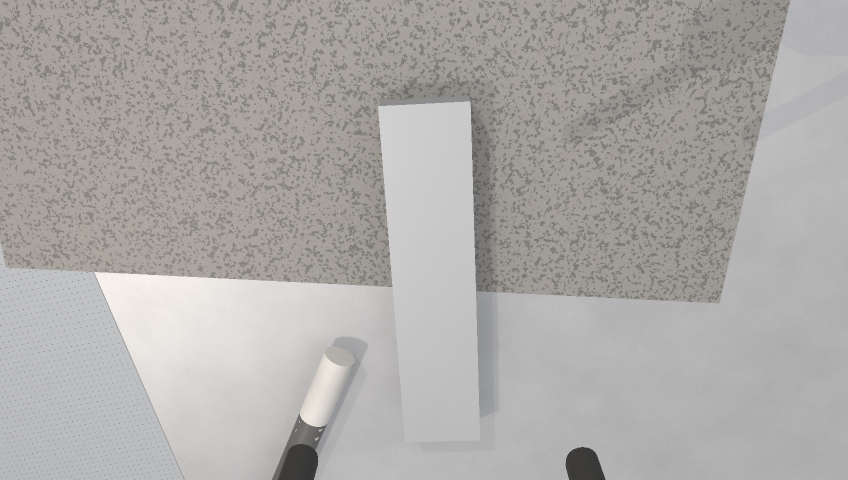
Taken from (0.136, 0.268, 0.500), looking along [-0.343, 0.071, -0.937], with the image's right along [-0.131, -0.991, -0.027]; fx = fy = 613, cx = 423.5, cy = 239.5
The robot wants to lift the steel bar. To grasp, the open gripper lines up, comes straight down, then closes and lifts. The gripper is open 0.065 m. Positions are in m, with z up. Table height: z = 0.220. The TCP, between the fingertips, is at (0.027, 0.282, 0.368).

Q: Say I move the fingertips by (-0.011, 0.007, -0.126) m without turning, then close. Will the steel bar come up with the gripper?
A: No.

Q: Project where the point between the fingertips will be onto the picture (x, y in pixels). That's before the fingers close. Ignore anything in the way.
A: (429, 291)

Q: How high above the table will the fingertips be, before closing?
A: 0.022 m
